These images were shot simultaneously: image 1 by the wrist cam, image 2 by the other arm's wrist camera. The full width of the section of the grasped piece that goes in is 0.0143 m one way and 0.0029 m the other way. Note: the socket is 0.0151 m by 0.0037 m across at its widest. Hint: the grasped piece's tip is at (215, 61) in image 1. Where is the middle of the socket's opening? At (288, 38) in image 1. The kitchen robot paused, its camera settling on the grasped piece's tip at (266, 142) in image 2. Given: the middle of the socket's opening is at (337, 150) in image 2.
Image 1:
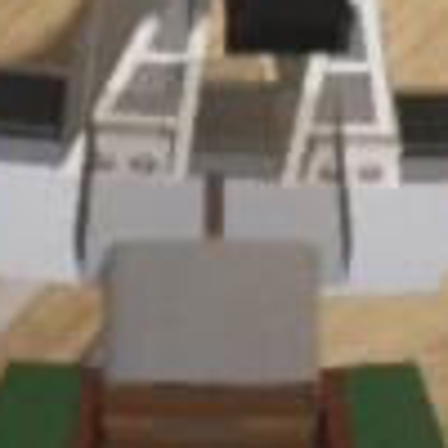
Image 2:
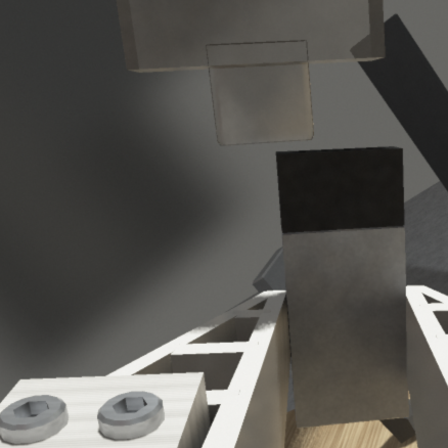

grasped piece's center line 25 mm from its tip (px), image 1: (213, 195)
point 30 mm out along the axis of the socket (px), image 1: (302, 196)
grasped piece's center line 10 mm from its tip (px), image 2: (259, 71)
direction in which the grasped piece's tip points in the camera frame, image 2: [0.05, 0.95, 0.31]
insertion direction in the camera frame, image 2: [0.04, 0.96, 0.27]
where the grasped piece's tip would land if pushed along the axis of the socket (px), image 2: (267, 154)
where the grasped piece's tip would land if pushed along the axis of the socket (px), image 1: (215, 53)

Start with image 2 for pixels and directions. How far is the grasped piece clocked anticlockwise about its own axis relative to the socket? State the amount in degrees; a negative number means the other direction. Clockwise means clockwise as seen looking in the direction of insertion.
+1

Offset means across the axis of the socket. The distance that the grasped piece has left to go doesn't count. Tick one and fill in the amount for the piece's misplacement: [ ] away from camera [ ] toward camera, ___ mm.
Toward camera, 3.9 mm

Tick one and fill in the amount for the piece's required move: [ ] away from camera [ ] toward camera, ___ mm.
Away from camera, 3.9 mm

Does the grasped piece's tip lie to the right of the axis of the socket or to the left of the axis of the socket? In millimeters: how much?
10.8 mm left

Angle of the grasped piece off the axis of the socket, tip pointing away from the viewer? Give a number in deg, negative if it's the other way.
+2

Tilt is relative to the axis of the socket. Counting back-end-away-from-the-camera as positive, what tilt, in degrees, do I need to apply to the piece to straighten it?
2 degrees
